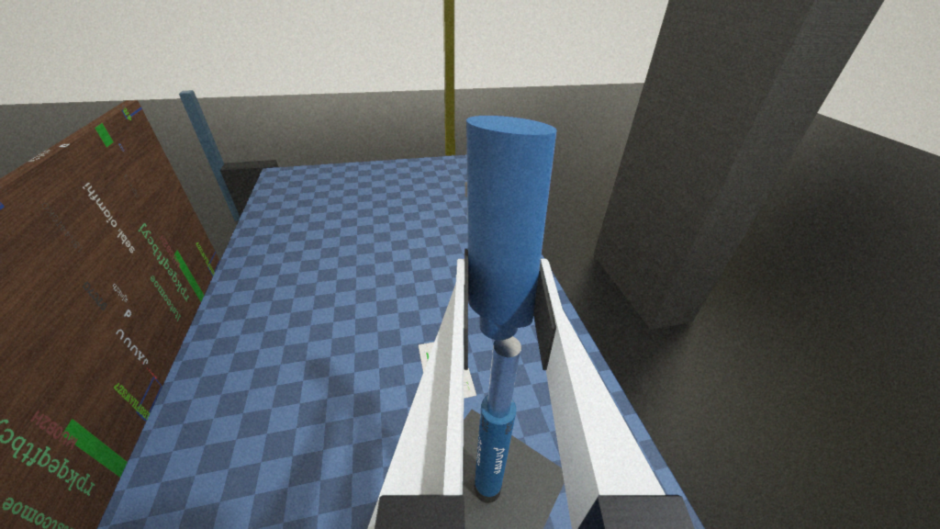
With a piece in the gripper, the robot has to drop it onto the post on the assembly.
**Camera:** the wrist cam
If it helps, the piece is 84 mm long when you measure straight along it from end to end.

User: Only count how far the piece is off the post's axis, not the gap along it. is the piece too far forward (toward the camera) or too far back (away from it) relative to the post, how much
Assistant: too far back, 2 mm

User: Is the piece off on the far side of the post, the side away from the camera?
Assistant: Yes

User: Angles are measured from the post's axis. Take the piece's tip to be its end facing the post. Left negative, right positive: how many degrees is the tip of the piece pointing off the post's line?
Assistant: 2°

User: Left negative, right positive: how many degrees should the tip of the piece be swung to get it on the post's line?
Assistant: -2°

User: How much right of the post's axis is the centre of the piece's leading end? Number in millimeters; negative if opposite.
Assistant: -5

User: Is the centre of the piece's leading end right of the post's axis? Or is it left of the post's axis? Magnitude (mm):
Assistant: 5 mm left

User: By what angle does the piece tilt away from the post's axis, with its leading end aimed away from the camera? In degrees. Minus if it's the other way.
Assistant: -4
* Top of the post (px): (507, 346)
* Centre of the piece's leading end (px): (498, 326)
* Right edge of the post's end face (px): (521, 348)
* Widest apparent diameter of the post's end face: 28 px
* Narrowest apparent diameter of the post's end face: 22 px
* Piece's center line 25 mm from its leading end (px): (501, 280)
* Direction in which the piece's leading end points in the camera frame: [0.01, 0.82, 0.58]
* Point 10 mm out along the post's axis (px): (509, 331)
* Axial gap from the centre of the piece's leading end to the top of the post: 9 mm
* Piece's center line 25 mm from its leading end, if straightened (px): (503, 283)
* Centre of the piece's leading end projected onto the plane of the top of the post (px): (497, 340)
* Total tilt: 4°
